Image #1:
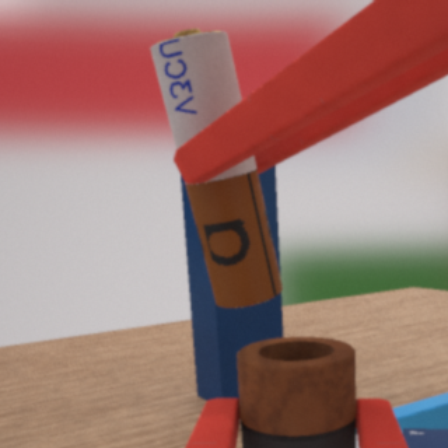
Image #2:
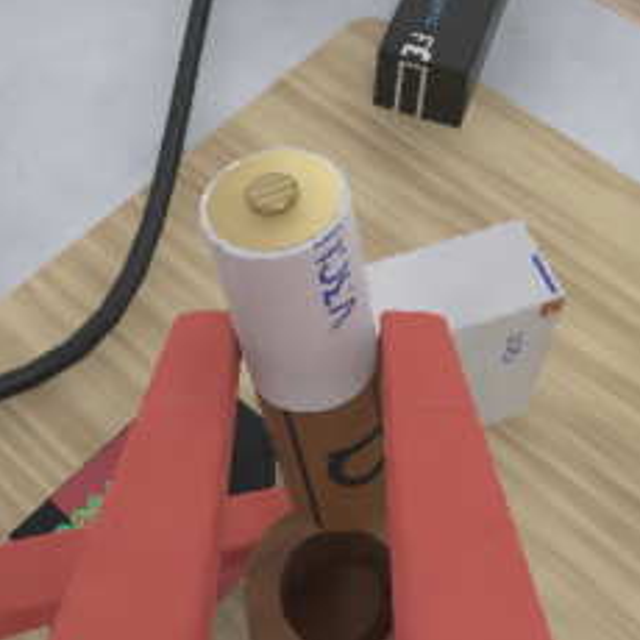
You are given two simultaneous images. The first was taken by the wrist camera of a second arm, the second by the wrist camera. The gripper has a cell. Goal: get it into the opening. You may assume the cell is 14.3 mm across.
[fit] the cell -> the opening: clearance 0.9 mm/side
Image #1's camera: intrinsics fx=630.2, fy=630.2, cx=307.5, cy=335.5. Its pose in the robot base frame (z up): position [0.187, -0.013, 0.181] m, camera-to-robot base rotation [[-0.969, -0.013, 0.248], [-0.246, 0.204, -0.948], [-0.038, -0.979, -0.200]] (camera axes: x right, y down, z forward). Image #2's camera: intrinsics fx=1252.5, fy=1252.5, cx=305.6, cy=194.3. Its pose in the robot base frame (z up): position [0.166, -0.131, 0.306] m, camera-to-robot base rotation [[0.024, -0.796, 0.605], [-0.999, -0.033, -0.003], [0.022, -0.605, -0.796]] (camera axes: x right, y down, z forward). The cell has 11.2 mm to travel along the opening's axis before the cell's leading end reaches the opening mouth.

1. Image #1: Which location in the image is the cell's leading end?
[249, 297]
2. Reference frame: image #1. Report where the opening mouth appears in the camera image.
[296, 350]
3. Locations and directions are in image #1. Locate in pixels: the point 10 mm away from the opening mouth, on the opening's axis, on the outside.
[294, 303]
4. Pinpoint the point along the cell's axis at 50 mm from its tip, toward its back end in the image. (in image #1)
[188, 39]
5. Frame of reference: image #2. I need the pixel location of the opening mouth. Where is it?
[342, 589]
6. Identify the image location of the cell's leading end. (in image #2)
[344, 479]
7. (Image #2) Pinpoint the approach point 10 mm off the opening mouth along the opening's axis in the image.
[343, 561]
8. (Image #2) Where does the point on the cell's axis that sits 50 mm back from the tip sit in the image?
[273, 198]
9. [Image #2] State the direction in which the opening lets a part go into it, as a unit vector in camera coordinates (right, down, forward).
[0.01, 0.59, 0.81]
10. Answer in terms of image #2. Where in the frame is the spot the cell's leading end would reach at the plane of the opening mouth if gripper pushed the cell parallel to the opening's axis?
[343, 514]
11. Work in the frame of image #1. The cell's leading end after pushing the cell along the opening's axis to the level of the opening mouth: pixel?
[252, 348]
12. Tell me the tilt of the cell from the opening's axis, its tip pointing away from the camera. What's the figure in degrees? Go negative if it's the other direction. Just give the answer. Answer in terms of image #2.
-8
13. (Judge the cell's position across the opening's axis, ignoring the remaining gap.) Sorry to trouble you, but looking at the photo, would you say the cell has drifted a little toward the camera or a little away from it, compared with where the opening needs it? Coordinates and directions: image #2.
away
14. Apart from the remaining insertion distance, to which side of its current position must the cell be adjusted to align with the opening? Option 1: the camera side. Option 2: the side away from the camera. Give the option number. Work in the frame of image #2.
1
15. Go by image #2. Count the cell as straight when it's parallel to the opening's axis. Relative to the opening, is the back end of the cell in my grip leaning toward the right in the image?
No
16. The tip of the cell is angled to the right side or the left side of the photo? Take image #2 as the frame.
It is angled to the right side.
